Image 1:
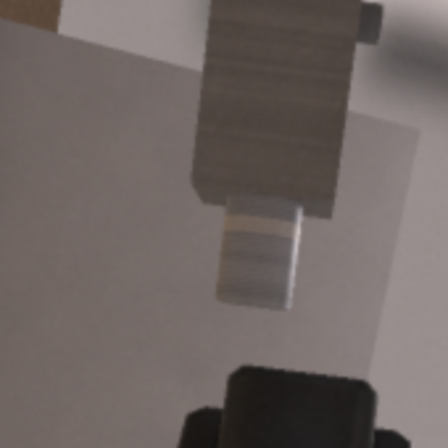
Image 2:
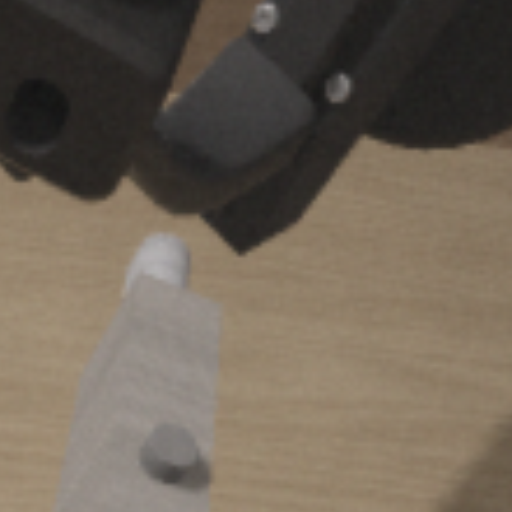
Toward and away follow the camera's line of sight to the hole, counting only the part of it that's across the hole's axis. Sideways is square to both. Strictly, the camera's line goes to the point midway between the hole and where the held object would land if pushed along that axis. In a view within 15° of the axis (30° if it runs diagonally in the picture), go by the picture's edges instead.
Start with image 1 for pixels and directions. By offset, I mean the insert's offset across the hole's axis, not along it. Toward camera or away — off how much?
20.4 mm toward the camera.
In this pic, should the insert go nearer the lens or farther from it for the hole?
Farther
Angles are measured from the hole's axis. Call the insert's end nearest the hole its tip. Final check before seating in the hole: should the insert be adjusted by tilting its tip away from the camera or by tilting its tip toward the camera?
It should be adjusted by tilting its tip 6° toward the camera.
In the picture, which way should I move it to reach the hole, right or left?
right
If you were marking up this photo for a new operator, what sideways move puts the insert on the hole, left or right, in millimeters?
Right, 6.9 mm
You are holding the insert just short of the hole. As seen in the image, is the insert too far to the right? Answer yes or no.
No
